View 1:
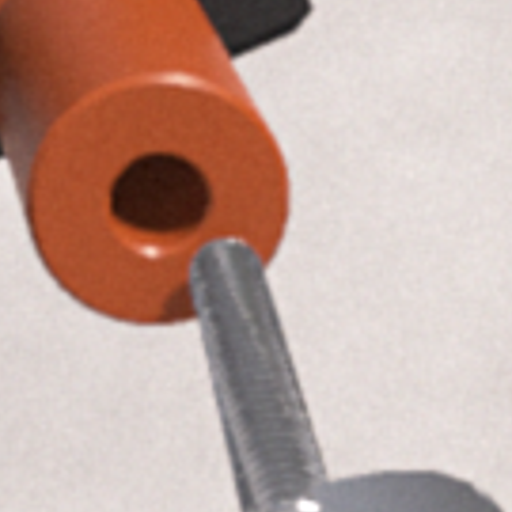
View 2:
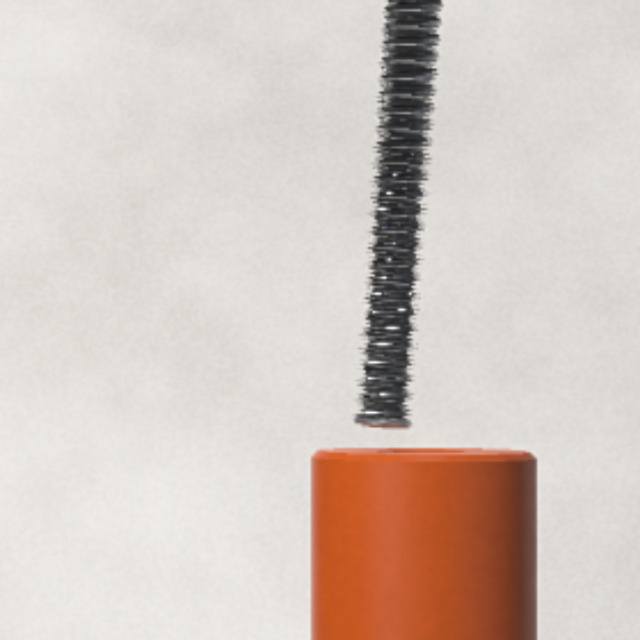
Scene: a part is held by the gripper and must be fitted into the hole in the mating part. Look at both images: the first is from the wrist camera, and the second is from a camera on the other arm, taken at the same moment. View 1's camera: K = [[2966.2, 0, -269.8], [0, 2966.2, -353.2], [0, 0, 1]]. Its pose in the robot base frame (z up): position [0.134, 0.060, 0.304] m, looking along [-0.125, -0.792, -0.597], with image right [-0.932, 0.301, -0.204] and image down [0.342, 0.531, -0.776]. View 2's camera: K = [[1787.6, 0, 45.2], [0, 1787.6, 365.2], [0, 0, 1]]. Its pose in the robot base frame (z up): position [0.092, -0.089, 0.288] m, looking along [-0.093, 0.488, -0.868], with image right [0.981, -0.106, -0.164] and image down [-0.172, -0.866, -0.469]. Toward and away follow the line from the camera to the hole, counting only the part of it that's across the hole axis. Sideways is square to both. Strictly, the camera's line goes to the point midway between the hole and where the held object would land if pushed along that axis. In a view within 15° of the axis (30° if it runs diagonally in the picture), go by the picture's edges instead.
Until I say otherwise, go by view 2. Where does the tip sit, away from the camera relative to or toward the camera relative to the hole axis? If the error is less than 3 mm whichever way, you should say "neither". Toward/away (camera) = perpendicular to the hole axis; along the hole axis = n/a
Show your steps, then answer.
View 2: tip at (382, 426), hole at (422, 450)
View 1: tip at (226, 272), hole at (159, 203)
Let g be the gap along the axis, d the offset away from view 2's camera, and s the offset to the right in view 2
s ≈ -2.5 mm
In view 2 it looks 1.6 mm out along the axis: 1.0 g + 0.03 d = 1.6
In view 1 it looks 4.5 mm out along the axis: 0.37 g + 0.91 d - 0.17 s = 4.5
Solving: g = 1.5 mm, d = 3.9 mm
Final answer: Away

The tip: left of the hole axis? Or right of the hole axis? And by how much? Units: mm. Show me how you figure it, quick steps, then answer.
Tip at (382, 426), hole at (422, 450)
Gap along the axis ≈ 1.5 mm
Pushed straight in, it lands at (382, 448)
Its miss has a component of 40.0 px left
Scale that way ≈ 15.92 px/mm
Offset = 40.0 / 15.92 = 2.5 mm
Final answer: Left, 2.5 mm

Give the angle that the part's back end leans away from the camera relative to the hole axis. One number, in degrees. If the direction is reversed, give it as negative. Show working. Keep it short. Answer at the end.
If it were straight, the part would be seen about 89° from end-on
It's seen about 86° from end-on
Its back end leans 89 - 86 = 3° toward the camera, so its tip points away from the camera
Final answer: -3
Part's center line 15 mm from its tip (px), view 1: (255, 382)
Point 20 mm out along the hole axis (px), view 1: (225, 357)
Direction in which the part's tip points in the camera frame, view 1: [0.07, -0.14, 0.99]
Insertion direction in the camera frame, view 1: [-0.01, -0.17, 0.99]
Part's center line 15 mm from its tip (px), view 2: (399, 196)
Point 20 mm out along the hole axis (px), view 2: (421, 133)
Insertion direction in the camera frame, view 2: [0.00, 1.00, -0.01]
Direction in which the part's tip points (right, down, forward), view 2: [-0.06, 1.00, 0.05]
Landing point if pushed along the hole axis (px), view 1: (221, 261)

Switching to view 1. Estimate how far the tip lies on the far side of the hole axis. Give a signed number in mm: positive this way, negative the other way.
4.3
